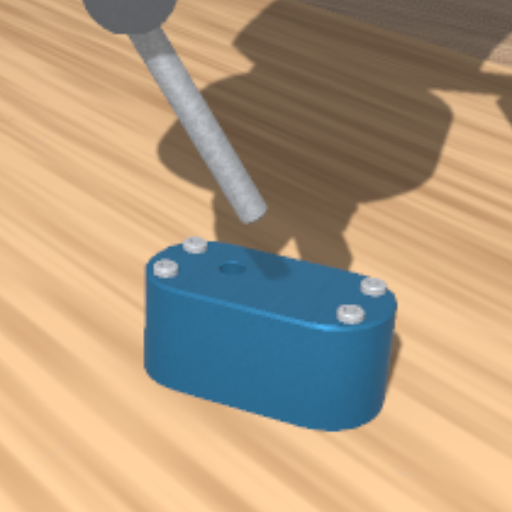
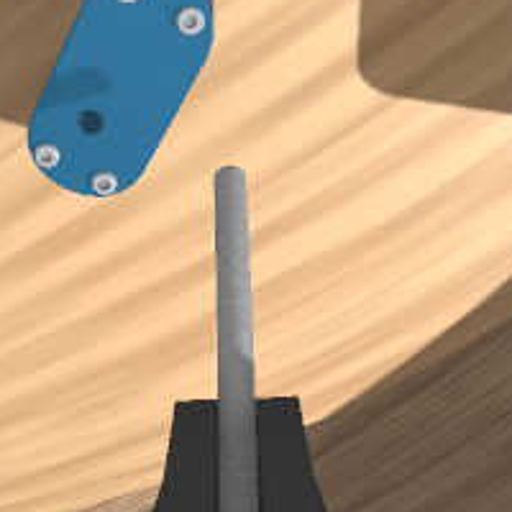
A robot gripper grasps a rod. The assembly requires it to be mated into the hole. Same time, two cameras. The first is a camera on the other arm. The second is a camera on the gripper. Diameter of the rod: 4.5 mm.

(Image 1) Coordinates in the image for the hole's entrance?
x=232, y=268
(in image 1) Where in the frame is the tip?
x=256, y=217
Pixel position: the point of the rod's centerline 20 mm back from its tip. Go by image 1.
x=188, y=104
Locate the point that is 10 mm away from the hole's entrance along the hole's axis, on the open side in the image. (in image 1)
x=234, y=215
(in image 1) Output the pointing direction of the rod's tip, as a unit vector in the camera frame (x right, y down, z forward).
[0.50, 0.72, 0.48]
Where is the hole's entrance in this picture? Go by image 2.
x=89, y=122
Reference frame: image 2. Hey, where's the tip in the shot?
x=229, y=171
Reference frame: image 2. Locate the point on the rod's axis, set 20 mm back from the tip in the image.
x=234, y=304
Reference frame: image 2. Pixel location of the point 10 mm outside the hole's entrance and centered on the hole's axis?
x=79, y=148
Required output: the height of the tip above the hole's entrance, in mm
20
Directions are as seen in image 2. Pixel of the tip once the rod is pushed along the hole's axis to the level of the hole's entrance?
x=227, y=114
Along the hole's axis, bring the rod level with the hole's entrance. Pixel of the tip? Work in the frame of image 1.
x=249, y=333
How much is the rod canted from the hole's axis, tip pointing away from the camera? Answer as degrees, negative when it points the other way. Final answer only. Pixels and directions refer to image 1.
4.3
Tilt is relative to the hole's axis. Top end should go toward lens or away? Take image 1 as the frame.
away
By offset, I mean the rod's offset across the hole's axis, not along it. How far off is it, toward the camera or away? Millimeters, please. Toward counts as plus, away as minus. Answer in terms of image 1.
+24 mm
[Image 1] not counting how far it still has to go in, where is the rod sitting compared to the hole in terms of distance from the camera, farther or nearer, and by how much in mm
nearer, 24 mm
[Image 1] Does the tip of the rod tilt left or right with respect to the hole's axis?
right
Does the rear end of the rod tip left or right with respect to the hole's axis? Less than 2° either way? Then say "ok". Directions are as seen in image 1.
left
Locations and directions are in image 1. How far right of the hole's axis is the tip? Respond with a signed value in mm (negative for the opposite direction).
3
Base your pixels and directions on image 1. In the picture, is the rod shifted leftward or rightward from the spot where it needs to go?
It's shifted rightward.
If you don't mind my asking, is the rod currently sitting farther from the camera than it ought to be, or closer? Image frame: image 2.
closer
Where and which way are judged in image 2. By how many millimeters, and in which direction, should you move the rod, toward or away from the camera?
6 mm away from the camera
